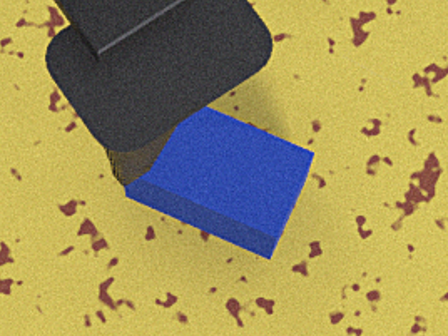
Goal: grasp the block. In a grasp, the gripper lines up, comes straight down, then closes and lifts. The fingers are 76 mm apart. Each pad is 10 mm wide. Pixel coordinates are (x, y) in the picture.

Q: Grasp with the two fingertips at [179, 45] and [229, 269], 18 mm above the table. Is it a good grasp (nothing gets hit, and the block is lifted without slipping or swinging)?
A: Yes.
